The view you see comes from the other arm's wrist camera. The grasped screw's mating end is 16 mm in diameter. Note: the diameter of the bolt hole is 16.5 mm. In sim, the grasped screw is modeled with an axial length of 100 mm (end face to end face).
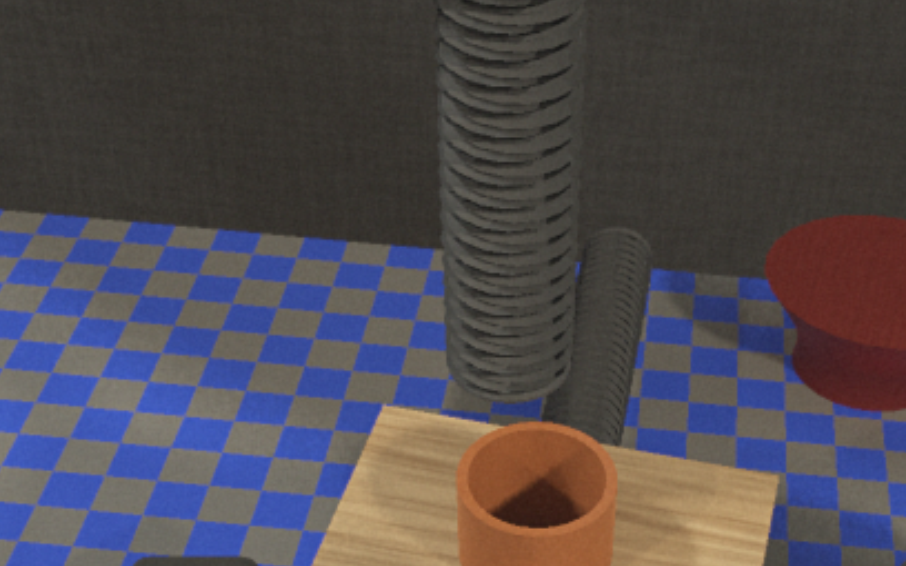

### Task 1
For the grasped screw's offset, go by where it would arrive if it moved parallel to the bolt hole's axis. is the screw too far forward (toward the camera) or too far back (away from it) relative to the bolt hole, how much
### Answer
too far back, 17 mm

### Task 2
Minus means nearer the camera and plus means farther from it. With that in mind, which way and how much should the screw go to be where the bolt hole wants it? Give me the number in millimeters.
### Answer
-17 mm

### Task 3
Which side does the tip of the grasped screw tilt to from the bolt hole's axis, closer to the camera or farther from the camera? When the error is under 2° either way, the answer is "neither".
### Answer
neither

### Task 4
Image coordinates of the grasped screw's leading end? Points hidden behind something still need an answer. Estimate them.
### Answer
(509, 364)

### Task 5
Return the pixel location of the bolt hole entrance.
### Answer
(537, 477)

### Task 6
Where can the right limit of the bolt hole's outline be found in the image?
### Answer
(606, 478)

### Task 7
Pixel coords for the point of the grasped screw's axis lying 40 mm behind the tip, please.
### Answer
(510, 78)

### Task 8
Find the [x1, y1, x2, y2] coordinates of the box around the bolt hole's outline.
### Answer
[467, 429, 606, 527]

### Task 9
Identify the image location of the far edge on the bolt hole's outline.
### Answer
(537, 429)

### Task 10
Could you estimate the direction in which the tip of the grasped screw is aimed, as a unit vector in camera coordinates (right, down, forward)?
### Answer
[-0.04, 0.66, 0.75]

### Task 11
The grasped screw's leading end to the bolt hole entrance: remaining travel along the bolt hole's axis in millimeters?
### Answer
2 mm

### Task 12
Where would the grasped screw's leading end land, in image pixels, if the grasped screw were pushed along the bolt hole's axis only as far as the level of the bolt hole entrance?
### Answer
(509, 378)
